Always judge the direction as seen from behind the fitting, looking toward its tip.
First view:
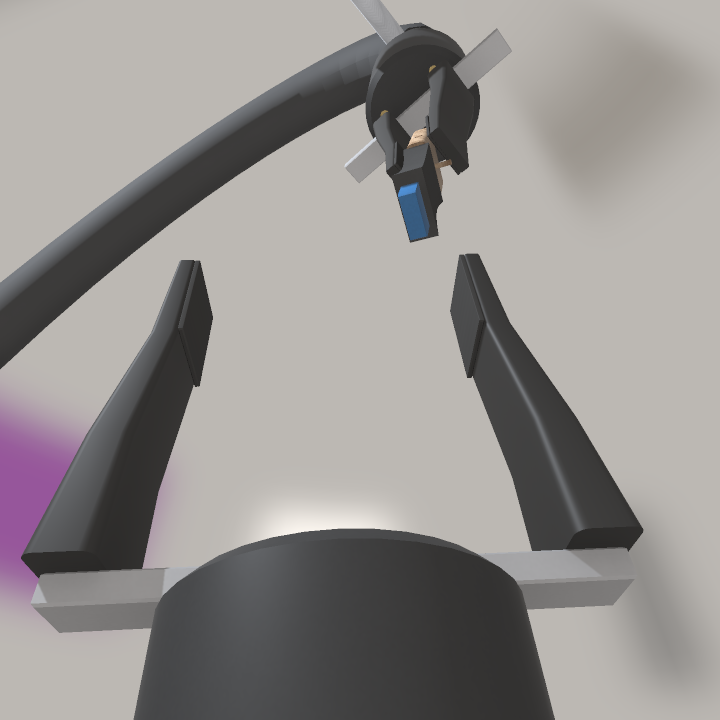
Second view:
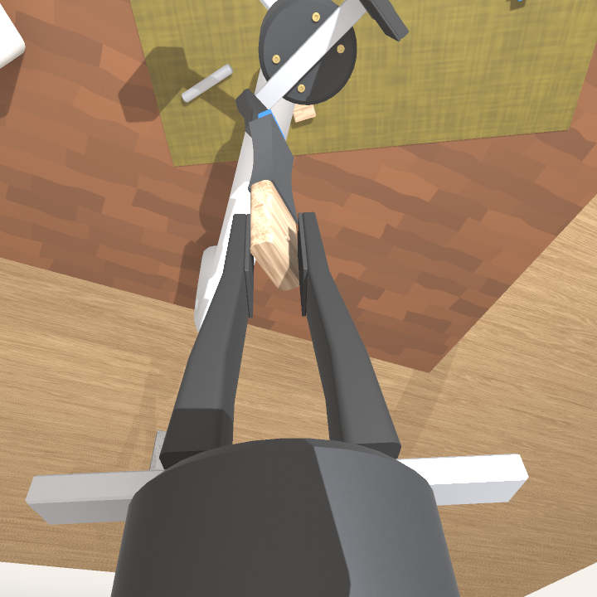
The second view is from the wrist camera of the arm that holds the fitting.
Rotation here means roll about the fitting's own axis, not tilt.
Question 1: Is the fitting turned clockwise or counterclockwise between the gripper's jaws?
Counterclockwise

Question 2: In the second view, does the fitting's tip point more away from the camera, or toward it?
Away

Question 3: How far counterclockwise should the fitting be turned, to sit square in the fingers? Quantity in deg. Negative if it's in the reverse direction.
-24

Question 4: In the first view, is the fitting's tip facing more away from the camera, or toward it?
Toward
